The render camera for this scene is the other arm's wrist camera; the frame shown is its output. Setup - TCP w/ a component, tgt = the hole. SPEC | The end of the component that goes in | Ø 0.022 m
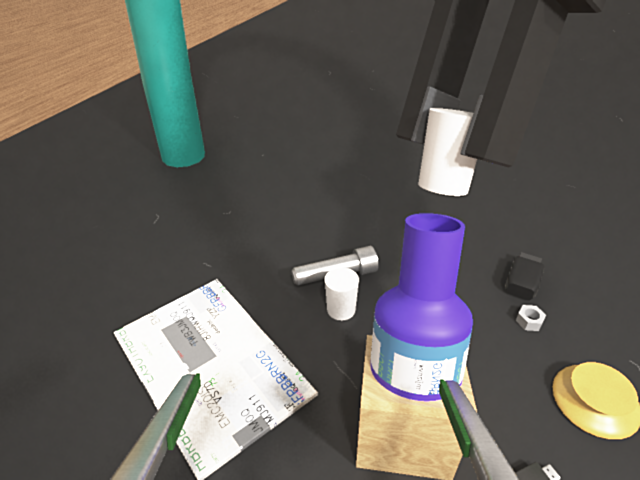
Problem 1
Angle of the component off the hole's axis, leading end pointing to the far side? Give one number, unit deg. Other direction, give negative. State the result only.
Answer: -2
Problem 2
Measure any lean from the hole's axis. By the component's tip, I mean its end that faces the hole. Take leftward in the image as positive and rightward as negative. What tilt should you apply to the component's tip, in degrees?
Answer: -4°
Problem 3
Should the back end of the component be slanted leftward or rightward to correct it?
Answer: It should be slanted leftward.
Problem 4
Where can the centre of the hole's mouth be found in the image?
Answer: (434, 222)
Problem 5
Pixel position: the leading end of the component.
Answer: (442, 187)
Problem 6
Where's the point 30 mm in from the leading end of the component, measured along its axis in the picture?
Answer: (458, 116)
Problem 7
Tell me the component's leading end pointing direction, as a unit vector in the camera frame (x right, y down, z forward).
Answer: [-0.11, 0.93, 0.36]
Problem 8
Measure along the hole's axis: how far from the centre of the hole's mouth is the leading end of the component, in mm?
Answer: 16.3 mm
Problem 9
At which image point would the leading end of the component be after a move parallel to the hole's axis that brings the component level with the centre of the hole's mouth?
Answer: (438, 223)
